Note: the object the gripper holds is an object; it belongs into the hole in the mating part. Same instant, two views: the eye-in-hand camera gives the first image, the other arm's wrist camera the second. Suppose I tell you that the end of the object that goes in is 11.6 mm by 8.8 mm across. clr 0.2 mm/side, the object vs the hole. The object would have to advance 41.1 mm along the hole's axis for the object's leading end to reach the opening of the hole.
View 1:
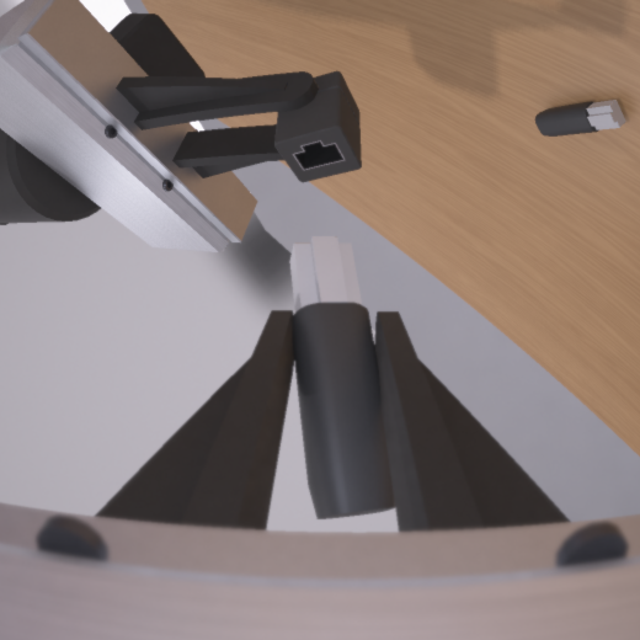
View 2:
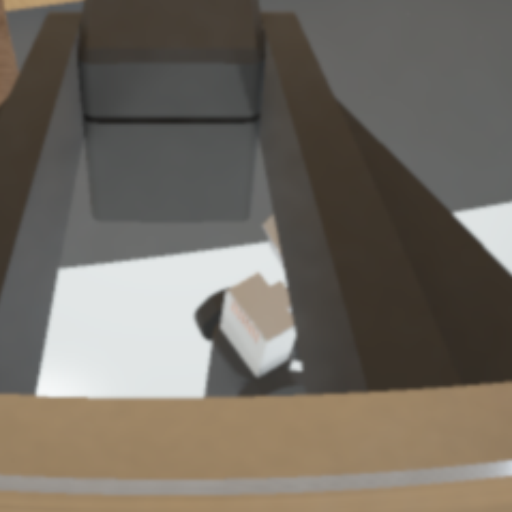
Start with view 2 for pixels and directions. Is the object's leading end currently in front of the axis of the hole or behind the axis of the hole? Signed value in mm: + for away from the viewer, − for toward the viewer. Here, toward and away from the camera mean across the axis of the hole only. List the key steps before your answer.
View 2: leading end at [262, 306], hole at [171, 164]
View 1: leading end at [319, 251], hole at [319, 156]
Let g be the gap along the axis, d the offset away from view 2's camera, and s the offset to the right in view 2
s ≈ 14.2 mm
In view 2 it looks 23.3 mm out along the axis: 0.69 g - 0.72 d + 0.07 s = 23.3
In view 1 it looks 0.7 mm across the axis (right is positive): 0.88 d - 0.48 s = 0.7
Solving: g = 41.2 mm, d = 8.5 mm
So: 8.5
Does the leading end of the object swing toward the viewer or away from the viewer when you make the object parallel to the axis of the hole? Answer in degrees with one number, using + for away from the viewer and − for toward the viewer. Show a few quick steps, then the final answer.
Leading end at [262, 306]
30 mm back along its center line: [246, 375]
If it were straight, that would be at [250, 394]
The difference has a component of 18.1 px away from the viewer
At about 4.45 px/mm, that's 18.1 / 4.45 = 4.1 mm
Its back end leans asin(4.1 / 30) = 8° that way, so its leading end points toward the viewer
So: 8
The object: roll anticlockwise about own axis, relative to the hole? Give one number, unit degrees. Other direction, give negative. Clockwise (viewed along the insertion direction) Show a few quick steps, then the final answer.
Across its leading end, its midline runs from [242, 280] to [283, 332]
Matched to the hole, that would run from [261, 275] to [264, 338]
So it's rolled about 32° clockwise
So: -32
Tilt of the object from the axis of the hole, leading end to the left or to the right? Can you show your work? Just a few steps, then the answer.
Leading end at [262, 306]
30 mm back along its center line: [246, 375]
If it were straight, that would be at [250, 394]
The difference has a component of 5.1 px to the left
At about 5.22 px/mm, that's 5.1 / 5.22 = 1.0 mm
Its back end leans asin(1.0 / 30) = 2° that way, so its leading end points to the right
So: right
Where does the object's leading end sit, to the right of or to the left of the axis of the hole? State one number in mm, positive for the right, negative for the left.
14.2
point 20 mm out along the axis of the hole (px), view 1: [317, 214]
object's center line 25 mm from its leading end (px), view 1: [335, 365]
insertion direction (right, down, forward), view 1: [0.02, -0.94, 0.34]
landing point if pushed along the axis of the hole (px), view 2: [286, 123]
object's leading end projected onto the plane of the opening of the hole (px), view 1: [323, 113]
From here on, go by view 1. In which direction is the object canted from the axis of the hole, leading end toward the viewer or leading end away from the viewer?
away
